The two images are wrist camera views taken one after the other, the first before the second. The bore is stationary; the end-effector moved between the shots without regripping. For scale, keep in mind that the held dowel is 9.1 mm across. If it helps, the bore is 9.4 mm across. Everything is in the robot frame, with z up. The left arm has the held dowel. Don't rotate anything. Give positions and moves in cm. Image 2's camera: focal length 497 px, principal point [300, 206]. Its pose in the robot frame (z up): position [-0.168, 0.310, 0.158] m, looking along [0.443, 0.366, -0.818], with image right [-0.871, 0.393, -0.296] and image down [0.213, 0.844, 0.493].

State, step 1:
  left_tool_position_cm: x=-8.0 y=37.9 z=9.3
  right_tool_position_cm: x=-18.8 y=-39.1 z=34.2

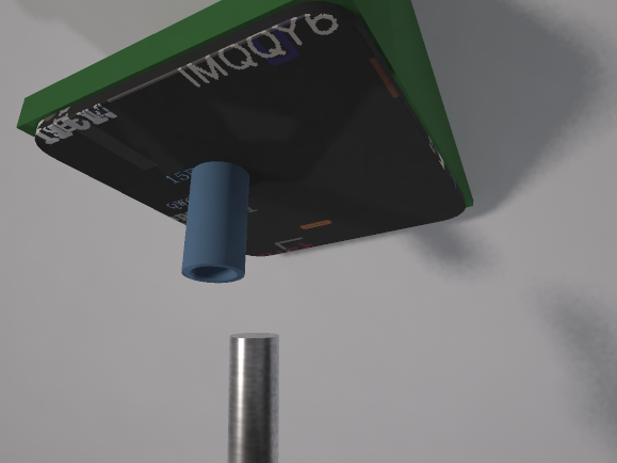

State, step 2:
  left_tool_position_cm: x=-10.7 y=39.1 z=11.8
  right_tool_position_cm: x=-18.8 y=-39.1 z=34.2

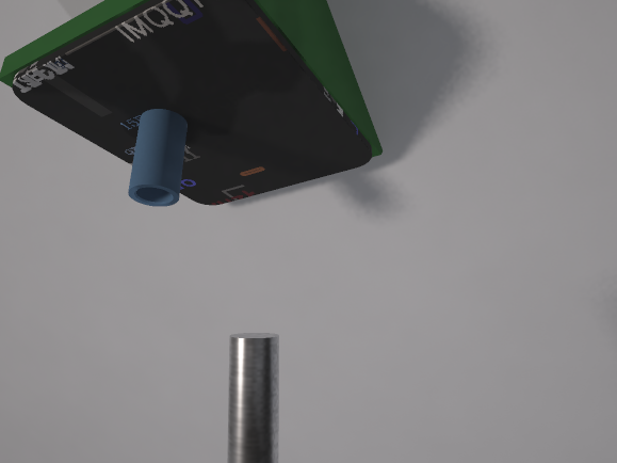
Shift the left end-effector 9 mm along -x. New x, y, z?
x=-11.6 y=39.1 z=11.8
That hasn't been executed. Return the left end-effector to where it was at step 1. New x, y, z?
x=-8.0 y=37.9 z=9.3
